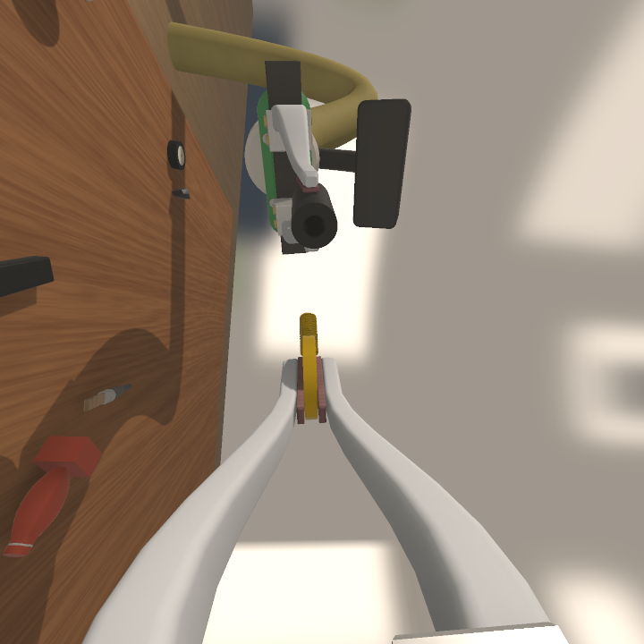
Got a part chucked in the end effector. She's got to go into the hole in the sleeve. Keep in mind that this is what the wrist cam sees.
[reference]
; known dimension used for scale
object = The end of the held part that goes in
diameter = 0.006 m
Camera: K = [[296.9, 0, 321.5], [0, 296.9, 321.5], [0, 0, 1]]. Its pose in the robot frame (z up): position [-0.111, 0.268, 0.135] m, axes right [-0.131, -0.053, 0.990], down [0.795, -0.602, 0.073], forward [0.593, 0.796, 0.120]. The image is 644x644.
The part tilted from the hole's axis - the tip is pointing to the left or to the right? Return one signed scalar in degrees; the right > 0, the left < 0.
1
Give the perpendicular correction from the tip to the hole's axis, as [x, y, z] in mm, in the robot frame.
[-27.7, 0.0, -0.3]
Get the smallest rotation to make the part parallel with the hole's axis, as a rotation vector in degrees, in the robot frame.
[2, 0, -16]
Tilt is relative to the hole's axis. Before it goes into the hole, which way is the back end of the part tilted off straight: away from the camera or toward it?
The back end is tilted 16° away from the camera.
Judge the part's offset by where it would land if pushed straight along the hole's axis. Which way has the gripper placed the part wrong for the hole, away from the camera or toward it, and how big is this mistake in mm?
Away from the camera, 27.3 mm.
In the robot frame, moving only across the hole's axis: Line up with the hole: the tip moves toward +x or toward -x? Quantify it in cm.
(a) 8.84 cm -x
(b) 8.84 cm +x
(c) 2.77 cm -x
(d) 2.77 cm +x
c
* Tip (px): (307, 317)
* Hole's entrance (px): (314, 226)
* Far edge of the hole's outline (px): (315, 237)
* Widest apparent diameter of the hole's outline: 21 px
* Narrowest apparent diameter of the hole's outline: 21 px
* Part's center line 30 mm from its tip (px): (311, 399)
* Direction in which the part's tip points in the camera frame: [-0.06, -0.80, 0.60]
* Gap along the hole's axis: 1.24 cm
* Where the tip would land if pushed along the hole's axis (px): (306, 298)
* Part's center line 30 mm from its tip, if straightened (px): (311, 383)
